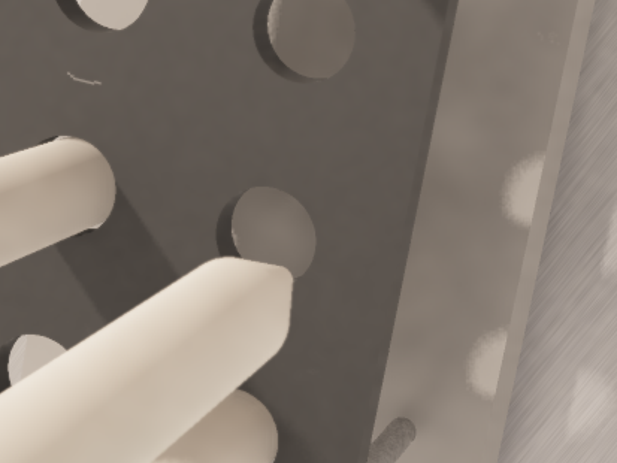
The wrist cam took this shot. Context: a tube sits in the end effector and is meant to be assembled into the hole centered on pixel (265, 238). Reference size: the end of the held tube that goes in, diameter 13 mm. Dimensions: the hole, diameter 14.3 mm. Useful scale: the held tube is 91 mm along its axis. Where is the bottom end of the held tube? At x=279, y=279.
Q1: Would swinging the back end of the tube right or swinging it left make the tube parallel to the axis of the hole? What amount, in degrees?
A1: 0 degrees

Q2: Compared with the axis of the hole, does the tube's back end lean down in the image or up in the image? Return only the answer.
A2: down

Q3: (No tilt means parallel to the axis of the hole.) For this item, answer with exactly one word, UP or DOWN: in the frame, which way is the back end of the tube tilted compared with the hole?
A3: DOWN
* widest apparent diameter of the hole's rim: 105 px
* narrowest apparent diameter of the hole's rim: 97 px
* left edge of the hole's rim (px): x=215, y=236
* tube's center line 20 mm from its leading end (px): x=197, y=340
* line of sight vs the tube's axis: 31 degrees
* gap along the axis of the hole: 18.3 mm
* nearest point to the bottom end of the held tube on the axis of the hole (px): x=198, y=277
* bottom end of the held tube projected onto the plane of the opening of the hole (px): x=339, y=239
